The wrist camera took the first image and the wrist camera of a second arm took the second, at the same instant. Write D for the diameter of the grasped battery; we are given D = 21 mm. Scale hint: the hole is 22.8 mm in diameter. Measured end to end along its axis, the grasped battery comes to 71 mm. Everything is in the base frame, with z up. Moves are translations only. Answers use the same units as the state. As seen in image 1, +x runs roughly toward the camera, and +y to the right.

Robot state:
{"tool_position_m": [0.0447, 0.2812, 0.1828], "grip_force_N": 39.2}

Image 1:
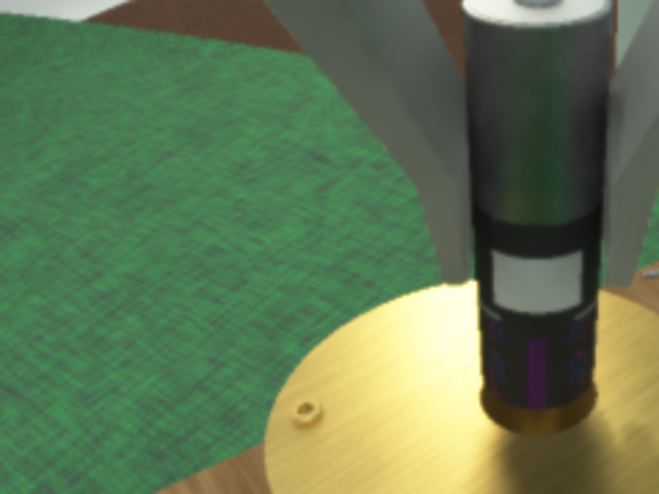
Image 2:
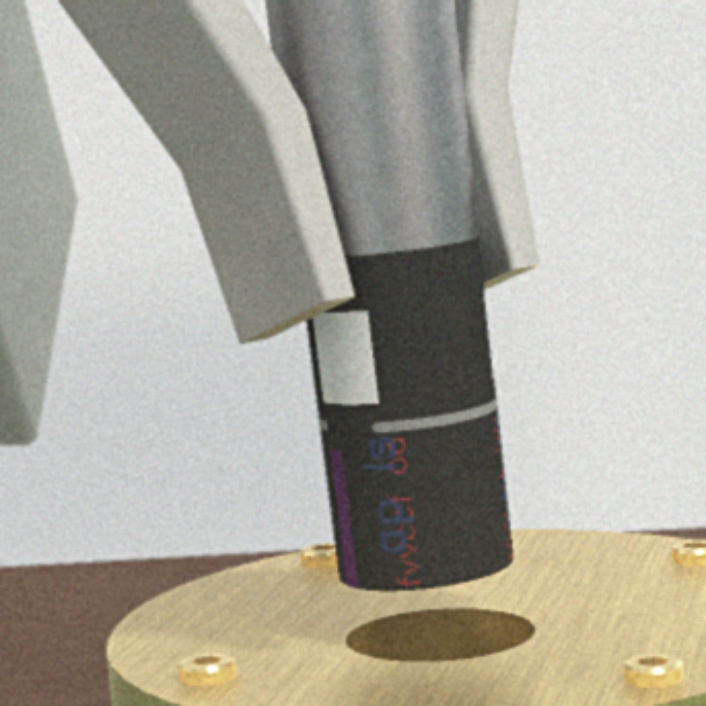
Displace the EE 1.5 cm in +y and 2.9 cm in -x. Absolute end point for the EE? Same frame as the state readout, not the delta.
[0.0157, 0.2962, 0.1828]
